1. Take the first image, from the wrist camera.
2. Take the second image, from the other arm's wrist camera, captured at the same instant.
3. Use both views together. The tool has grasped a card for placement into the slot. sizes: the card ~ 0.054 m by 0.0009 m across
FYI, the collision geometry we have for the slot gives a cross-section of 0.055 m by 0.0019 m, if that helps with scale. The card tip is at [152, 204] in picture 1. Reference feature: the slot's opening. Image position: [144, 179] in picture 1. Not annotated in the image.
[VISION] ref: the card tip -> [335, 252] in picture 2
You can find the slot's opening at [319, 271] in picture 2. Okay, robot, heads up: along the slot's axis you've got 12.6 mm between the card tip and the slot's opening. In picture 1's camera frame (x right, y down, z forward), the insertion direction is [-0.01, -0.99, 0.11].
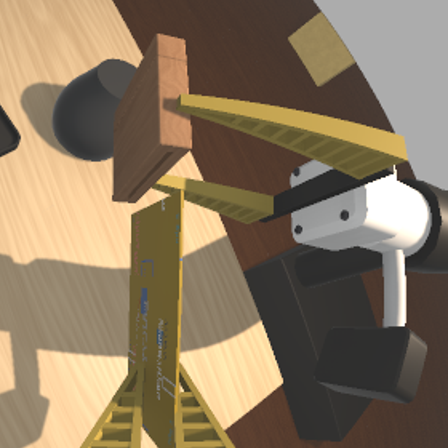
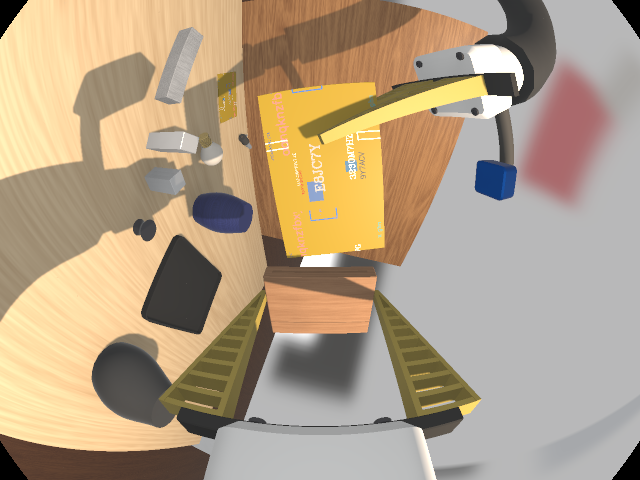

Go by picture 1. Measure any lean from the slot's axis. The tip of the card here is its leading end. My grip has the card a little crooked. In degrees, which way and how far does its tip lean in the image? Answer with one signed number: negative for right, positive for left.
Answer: -1.8°

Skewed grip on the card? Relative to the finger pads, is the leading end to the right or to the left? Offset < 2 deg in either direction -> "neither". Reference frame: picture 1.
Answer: neither

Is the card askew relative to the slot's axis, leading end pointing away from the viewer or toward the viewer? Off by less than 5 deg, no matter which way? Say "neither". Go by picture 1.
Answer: Toward

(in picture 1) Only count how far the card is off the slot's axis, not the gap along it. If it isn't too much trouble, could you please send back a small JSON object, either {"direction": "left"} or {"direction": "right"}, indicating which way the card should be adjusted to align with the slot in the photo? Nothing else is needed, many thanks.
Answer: {"direction": "left"}

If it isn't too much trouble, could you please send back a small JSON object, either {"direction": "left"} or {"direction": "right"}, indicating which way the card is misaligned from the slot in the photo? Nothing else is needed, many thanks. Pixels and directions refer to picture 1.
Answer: {"direction": "right"}

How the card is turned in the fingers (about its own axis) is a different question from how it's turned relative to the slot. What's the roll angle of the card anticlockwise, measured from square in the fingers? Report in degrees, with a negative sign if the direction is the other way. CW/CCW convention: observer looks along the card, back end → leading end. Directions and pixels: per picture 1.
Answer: -19.6

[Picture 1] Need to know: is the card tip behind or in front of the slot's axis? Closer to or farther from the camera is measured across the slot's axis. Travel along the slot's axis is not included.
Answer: In front

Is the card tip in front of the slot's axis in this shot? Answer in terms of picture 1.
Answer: Yes
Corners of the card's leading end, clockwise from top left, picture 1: [132, 213], [179, 190], [181, 191], [134, 213]
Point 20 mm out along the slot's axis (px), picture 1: [145, 229]
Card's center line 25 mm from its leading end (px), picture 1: [151, 273]
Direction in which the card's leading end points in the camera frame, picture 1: [0.02, -1.00, -0.01]
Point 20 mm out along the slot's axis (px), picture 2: [319, 240]
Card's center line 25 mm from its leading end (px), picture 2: [331, 209]
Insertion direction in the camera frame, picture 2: [0.00, 0.90, 0.44]
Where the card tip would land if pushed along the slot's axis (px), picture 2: [335, 272]
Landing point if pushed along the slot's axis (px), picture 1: [152, 171]

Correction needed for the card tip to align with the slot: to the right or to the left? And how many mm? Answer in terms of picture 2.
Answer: 9 mm left

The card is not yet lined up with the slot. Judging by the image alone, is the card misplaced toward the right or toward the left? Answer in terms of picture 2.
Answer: Toward the right
